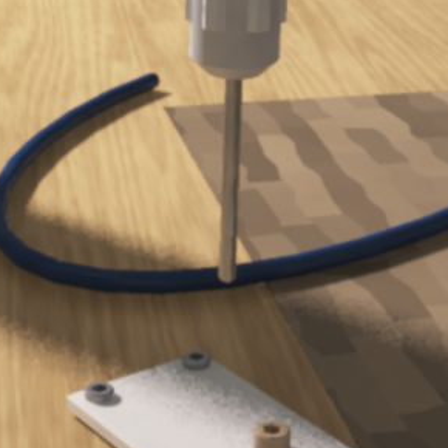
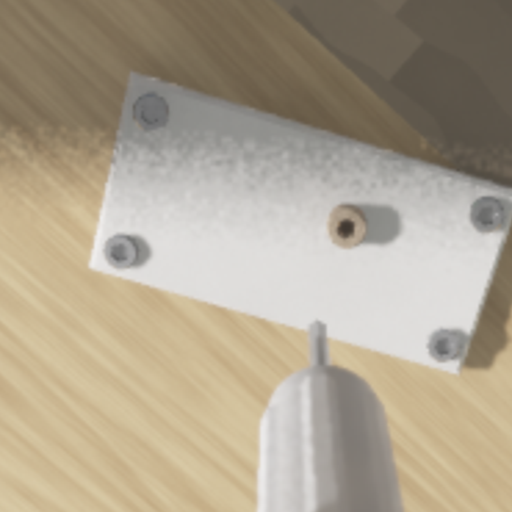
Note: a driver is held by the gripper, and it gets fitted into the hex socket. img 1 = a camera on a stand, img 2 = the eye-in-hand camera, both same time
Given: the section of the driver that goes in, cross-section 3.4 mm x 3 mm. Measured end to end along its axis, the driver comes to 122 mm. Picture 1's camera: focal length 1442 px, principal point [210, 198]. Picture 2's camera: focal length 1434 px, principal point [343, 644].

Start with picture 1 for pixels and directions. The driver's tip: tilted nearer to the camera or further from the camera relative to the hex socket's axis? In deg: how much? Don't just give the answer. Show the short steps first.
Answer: If it were straight, the driver would be seen about 66° from end-on
It's seen about 64° from end-on
Its rear end leans 66 - 64 = 2° nearer to the camera, so its tip points further from the camera
So: 2° further

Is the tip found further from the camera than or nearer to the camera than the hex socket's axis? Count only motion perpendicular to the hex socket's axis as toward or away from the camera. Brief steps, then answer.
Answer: Tip at [227, 278], hex socket at [272, 428]
Gap along the axis ≈ 36.5 mm
Pushed straight in, it lands at [225, 438]
Its miss has a component of 10.9 px nearer to the camera
Scale that way ≈ 2.44 px/mm
Offset = 10.9 / 2.44 = 4.5 mm
So: Nearer

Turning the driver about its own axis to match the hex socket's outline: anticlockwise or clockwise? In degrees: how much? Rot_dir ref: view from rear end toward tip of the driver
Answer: Unclear from this view: somewhere between 43° clockwise and 7° clockwise. A closer look or another angle would help.

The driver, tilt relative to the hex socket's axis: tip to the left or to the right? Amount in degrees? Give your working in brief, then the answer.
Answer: Tip at [227, 278]
50 mm back along its center line: [235, 36]
If it were straight, that would be at [229, 34]
The difference has a component of 6.4 px to the right
At about 5.37 px/mm, that's 6.4 / 5.37 = 1.2 mm
Its rear end leans asin(1.2 / 50) = 1° that way, so its tip points to the left
So: 1° left
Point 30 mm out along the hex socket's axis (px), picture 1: [275, 299]
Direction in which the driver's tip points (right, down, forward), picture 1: [-0.03, 0.92, 0.39]
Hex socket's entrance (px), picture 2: [346, 229]
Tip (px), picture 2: [317, 329]
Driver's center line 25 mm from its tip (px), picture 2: [320, 374]
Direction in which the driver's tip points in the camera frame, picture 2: [-0.04, -0.48, 0.88]
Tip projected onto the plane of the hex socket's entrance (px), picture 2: [320, 277]

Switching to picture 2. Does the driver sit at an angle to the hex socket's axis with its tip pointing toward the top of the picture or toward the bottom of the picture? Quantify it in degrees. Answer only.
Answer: 1° up

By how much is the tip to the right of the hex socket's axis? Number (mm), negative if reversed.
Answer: -5.2
